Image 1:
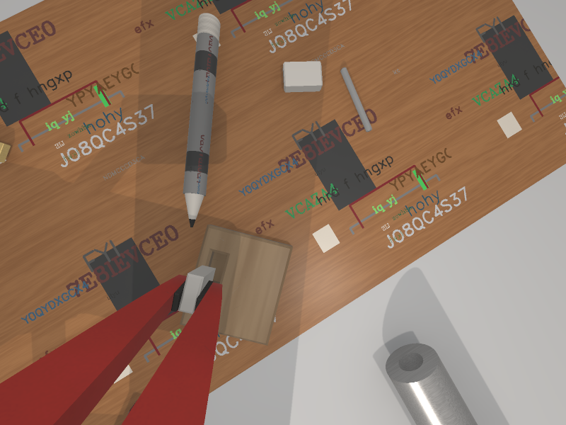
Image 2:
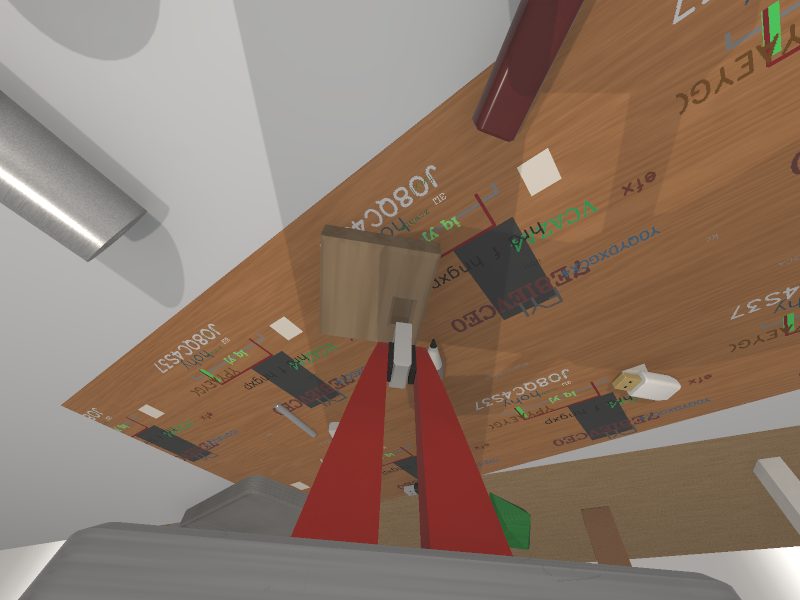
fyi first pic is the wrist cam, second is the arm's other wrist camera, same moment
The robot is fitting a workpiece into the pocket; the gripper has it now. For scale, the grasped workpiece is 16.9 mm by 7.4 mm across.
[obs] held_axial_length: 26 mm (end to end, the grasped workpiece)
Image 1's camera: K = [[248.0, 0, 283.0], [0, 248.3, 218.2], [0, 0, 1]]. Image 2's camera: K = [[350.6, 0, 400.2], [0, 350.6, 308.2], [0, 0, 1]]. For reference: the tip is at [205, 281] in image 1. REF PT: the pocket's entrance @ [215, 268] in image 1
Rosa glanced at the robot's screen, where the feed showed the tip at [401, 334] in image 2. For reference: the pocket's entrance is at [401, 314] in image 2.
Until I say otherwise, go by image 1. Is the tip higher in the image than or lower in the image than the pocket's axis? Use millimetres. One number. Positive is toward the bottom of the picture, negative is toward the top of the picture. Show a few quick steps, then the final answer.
Tip at [205, 281], pocket at [215, 268]
Gap along the axis ≈ 19.3 mm
Pushed straight in, it lands at [213, 275]
Its miss has a component of 6.5 px toward the bottom of the picture
Scale that way ≈ 1.62 px/mm
Offset = 6.5 / 1.62 = 4.0 mm
Final answer: +4.0
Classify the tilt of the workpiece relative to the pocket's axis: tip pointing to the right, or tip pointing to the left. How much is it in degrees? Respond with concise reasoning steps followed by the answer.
Tip at [205, 281]
20 mm back along its center line: [194, 290]
If it were straight, that would be at [194, 290]
The difference has a component of 0.0 px to the left
At about 2.19 px/mm, that's 0.0 / 2.19 = 0.0 mm
Its back end leans asin(0.0 / 20) = 0° that way
Final answer: 0 degrees
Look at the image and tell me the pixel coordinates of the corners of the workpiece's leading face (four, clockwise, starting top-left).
[204, 267], [214, 269], [207, 296], [197, 294]
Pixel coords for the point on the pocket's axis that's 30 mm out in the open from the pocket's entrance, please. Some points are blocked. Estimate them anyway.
[202, 278]
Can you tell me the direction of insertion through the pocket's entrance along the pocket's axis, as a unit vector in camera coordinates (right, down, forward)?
[-0.06, 0.04, 1.00]
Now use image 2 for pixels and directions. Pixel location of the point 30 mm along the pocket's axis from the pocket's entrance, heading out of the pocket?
[399, 356]
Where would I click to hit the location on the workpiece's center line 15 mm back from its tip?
[400, 357]
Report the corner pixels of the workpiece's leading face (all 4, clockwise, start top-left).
[397, 322], [409, 323], [404, 345], [393, 344]
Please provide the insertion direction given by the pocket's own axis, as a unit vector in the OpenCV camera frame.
[0.03, -0.65, 0.76]
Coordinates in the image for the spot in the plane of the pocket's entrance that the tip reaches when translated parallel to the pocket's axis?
[402, 308]
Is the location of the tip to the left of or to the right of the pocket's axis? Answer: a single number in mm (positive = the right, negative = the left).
+0.5
